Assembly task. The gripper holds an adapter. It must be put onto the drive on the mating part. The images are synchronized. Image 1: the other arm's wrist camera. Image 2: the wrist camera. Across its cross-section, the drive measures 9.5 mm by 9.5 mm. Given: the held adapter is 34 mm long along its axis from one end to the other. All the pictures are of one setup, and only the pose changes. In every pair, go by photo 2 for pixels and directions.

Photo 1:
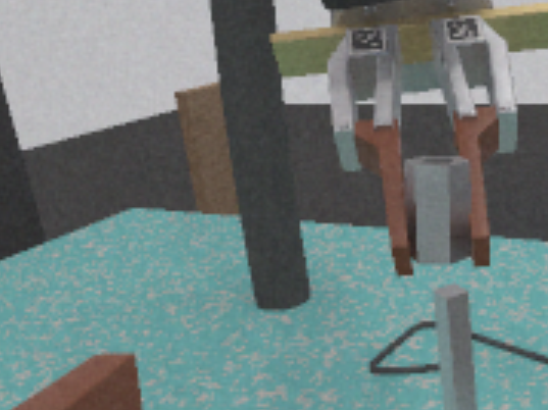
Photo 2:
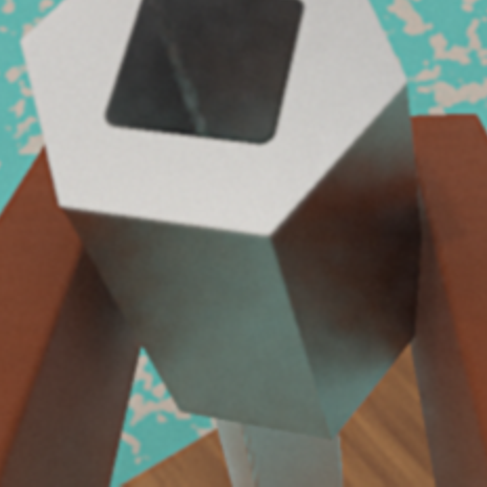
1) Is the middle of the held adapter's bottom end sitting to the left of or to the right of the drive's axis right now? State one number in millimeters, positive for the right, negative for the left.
2
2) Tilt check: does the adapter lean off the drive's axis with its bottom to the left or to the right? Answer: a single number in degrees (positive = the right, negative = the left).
4
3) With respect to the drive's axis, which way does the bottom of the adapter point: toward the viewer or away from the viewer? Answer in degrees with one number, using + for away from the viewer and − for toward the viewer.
4
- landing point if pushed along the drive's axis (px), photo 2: [291, 364]
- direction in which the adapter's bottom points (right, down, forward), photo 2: [0.15, 0.63, 0.76]

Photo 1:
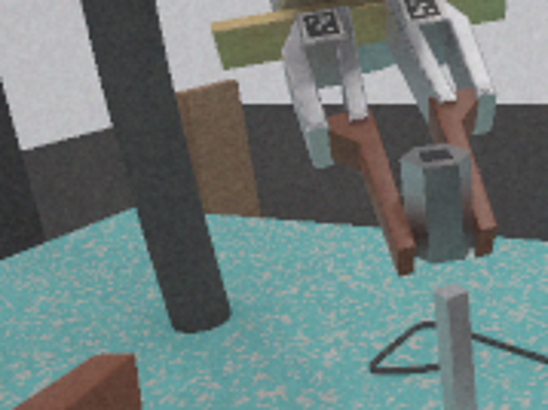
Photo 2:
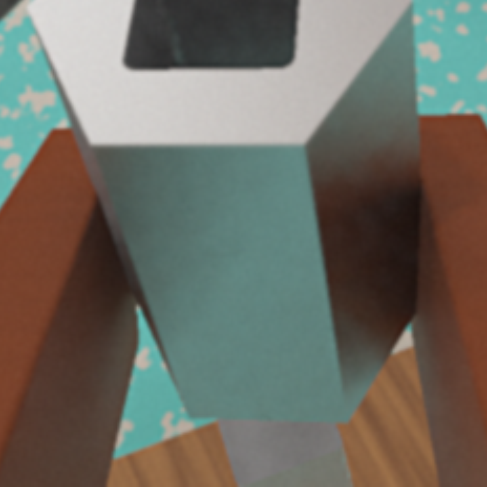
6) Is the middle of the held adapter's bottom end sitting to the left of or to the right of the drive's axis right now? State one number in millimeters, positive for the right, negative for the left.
3
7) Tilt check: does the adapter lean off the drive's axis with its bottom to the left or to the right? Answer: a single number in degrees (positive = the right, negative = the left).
-3
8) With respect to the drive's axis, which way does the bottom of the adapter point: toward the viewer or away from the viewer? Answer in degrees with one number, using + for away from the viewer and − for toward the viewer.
-6
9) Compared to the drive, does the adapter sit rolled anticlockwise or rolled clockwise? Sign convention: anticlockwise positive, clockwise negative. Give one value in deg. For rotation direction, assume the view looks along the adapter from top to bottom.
-22
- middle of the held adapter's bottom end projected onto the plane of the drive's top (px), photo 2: [300, 374]
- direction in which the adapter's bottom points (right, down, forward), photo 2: [0.13, 0.71, 0.69]

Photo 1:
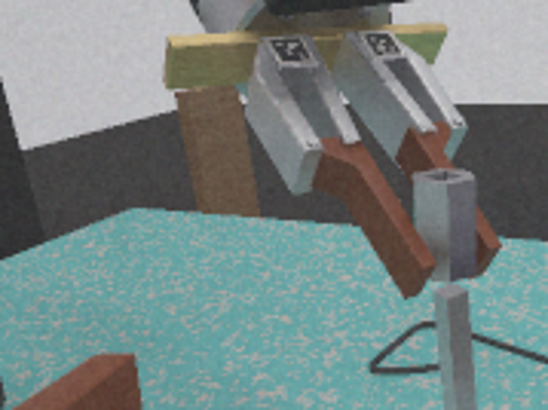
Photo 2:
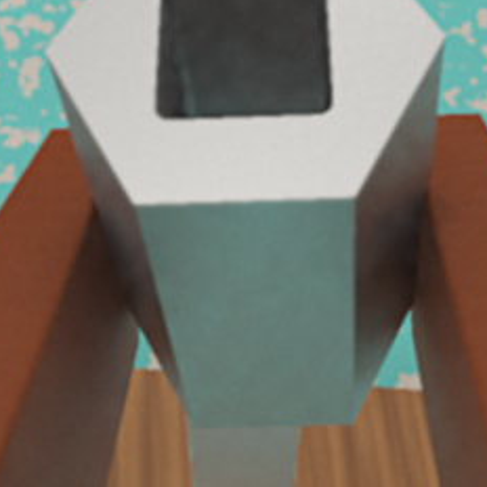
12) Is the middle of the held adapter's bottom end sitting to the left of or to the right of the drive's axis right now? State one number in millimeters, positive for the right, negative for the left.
2
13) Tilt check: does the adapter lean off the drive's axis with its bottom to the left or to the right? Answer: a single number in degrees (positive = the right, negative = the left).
4
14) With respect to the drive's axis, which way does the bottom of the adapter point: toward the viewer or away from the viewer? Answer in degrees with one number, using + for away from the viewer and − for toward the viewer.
0
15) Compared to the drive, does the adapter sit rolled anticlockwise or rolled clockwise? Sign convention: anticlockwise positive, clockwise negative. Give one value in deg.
5
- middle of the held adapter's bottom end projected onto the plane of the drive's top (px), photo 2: [269, 339]
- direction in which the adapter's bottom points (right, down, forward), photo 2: [0.06, 0.65, 0.75]
